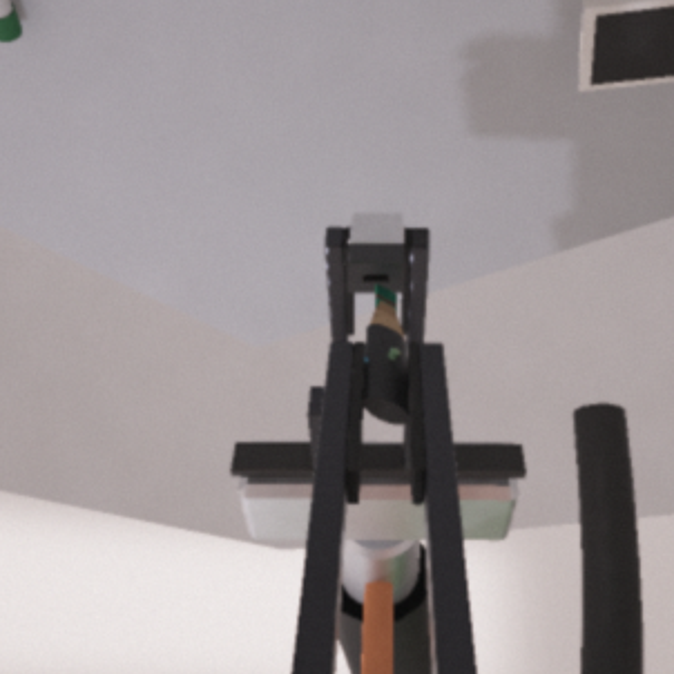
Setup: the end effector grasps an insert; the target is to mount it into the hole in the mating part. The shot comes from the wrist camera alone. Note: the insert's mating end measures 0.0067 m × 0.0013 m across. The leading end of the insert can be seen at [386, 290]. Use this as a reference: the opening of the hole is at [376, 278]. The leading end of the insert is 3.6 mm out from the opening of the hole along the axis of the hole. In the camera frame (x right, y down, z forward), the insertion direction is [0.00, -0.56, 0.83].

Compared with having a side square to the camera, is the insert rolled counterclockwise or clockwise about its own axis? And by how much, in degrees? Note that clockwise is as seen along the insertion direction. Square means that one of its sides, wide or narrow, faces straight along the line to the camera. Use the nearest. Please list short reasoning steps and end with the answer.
Across its tip, its midline runs from [376, 284] to [396, 295]
Square to the camera, that would run from [374, 290] to [398, 290]
So it's rolled about 31° clockwise
Answer: clockwise, 31°
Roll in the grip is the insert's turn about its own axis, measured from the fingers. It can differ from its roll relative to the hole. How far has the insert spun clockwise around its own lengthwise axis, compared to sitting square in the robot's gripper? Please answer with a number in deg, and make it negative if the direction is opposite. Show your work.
Across its tip, its midline runs from [376, 284] to [396, 295]
Square in the fingers, that would run from [374, 290] to [398, 290]
So it's rolled about 31° clockwise
Answer: 31
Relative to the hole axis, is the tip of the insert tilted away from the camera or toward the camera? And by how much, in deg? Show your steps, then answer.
Tip at [386, 290]
50 mm back along its center line: [386, 392]
If it were straight, that would be at [385, 410]
The difference has a component of 17.0 px toward the camera
At about 3.37 px/mm, that's 17.0 / 3.37 = 5.0 mm
Its back end leans asin(5.0 / 50) = 6° that way, so its tip points away from the camera
Answer: away, 6°
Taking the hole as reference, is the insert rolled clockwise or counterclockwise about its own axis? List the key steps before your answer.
Across its tip, its midline runs from [376, 284] to [396, 295]
Matched to the hole, that would run from [374, 290] to [398, 290]
So it's rolled about 31° clockwise
Answer: clockwise
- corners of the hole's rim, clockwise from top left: [362, 275], [389, 275], [389, 282], [362, 281]
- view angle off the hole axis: 32°
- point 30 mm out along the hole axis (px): [374, 341]
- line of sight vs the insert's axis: 27°
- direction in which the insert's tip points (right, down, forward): [0.00, -0.48, 0.88]
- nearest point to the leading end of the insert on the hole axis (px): [375, 285]
